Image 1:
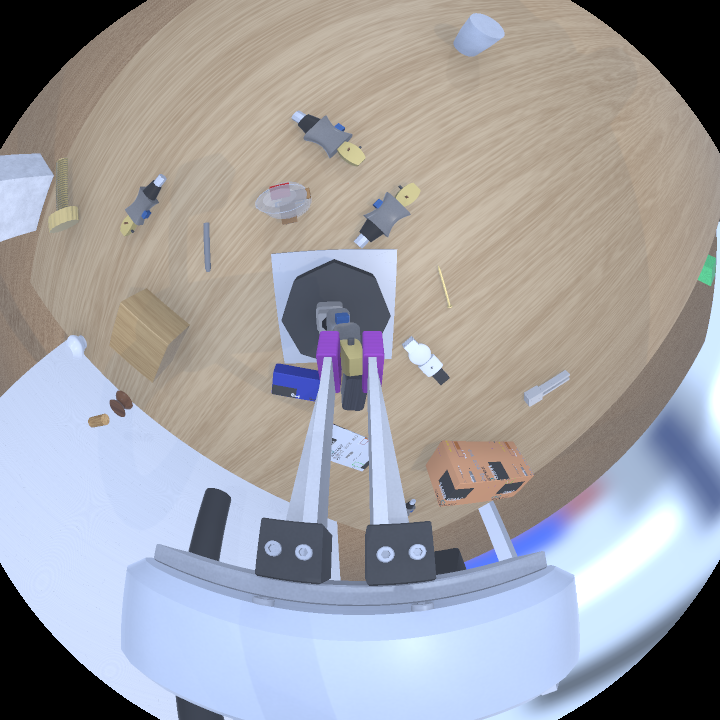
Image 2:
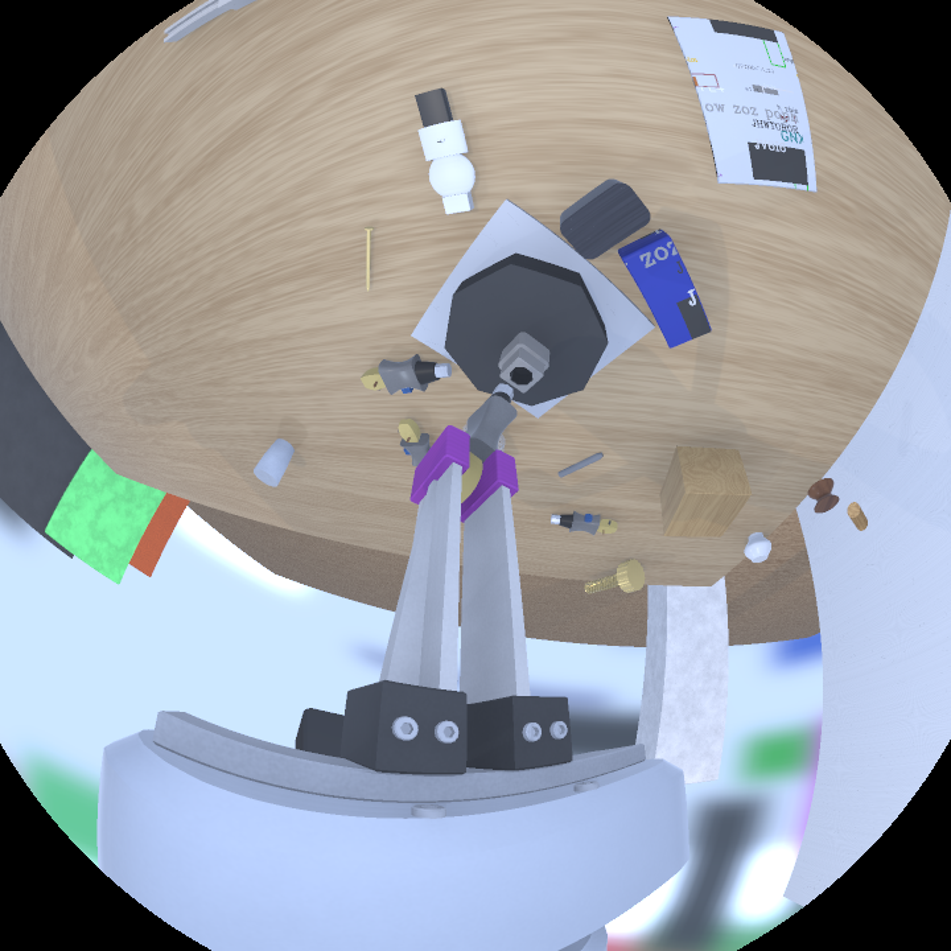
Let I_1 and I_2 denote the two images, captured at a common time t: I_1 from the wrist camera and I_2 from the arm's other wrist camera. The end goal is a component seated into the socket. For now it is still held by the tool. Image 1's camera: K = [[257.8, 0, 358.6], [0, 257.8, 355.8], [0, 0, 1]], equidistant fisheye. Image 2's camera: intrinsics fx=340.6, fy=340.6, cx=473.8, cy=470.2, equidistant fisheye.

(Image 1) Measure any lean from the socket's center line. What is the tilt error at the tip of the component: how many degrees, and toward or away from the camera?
3° away from the camera
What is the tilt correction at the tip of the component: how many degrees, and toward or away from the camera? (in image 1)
3° toward the camera
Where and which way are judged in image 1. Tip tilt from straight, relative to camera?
3° away from the camera.
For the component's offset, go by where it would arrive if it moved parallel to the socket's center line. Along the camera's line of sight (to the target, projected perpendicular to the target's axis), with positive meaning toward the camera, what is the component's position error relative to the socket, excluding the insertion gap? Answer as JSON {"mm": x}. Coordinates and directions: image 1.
{"mm": 7.2}
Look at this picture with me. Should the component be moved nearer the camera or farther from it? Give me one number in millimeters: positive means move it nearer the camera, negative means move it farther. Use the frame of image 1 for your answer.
-7.2 mm
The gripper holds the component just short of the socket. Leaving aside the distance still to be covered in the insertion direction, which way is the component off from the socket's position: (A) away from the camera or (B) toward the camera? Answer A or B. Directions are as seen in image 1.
B
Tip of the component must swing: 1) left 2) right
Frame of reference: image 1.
2
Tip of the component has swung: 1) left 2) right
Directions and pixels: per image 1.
1
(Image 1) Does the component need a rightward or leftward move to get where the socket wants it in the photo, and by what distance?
Leftward, 2.6 mm
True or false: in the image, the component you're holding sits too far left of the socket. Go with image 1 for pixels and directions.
False
